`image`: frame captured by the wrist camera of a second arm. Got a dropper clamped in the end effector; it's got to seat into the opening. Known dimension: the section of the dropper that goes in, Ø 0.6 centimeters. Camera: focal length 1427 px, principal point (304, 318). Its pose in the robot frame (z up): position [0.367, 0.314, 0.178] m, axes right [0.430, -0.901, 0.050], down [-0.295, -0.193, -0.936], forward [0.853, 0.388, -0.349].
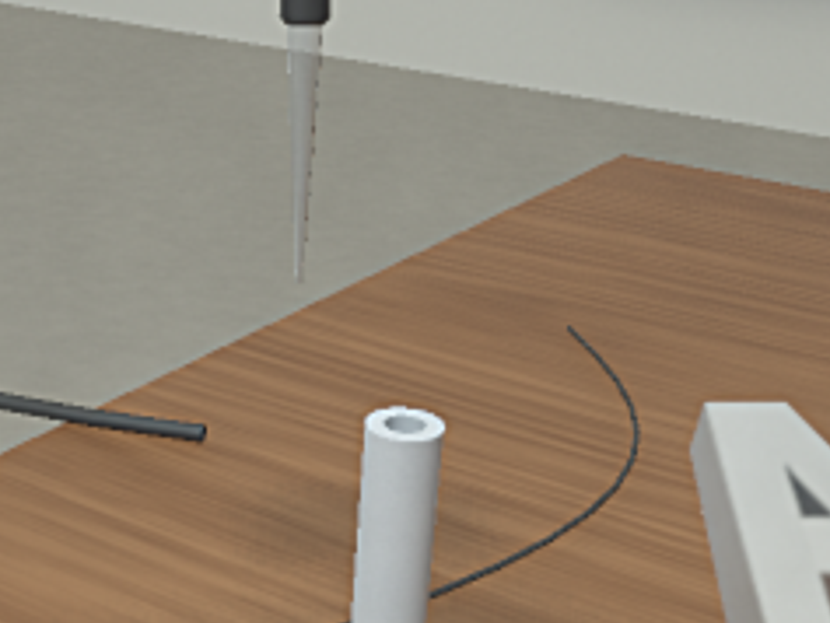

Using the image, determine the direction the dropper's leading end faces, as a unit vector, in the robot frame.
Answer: [-0.05, -0.05, -1.00]

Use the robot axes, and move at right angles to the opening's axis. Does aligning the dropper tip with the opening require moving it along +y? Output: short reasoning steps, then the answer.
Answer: Move right ≈ 18.3 mm, along [0.38, -0.92, 0.00]
Move farther from the camera ≈ -37.2 mm, along [0.92, 0.38, 0.00]
y: 18.3 × -0.92 + -37.2 × 0.38 = -31.0 mm
So: no

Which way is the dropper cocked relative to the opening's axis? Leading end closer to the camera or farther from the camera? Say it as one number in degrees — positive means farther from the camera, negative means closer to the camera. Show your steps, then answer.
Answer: If it were straight, the dropper would be seen about 71° from end-on
It's seen about 75° from end-on
Its back end leans 75 - 71 = 4° farther from the camera, so its leading end points closer to the camera
So: -4

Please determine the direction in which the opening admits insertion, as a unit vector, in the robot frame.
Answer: [0.00, 0.00, -1.00]

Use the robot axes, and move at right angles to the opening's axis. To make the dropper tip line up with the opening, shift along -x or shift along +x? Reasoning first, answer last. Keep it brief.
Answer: Move right ≈ 18.3 mm, along [0.38, -0.92, 0.00]
Move farther from the camera ≈ -37.2 mm, along [0.92, 0.38, 0.00]
x: 18.3 × 0.38 + -37.2 × 0.92 = -27.3 mm
So: -x

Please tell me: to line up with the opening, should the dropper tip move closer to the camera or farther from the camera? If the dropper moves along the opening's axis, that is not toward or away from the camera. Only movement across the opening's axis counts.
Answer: closer

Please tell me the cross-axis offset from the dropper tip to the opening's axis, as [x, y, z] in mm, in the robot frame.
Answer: [-27.3, -31.2, 0.0]

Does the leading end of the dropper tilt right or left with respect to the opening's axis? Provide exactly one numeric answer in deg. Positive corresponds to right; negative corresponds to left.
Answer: 2

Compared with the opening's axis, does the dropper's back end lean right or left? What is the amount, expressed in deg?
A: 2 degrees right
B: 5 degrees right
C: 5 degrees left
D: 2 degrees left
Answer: D

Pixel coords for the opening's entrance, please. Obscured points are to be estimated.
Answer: (404, 424)

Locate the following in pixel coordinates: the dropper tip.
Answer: (298, 282)

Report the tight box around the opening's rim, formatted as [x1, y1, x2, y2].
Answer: [383, 415, 426, 433]

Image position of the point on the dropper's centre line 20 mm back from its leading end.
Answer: (301, 167)

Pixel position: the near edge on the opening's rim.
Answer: (405, 433)

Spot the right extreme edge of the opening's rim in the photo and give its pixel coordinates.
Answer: (426, 425)

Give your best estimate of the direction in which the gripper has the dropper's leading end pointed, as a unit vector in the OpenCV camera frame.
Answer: [-0.02, 0.96, 0.29]

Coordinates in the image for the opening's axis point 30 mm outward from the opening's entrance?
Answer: (420, 231)

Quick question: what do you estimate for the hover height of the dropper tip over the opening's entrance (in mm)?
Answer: 8.4

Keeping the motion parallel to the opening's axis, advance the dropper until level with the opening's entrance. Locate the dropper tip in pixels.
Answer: (296, 328)
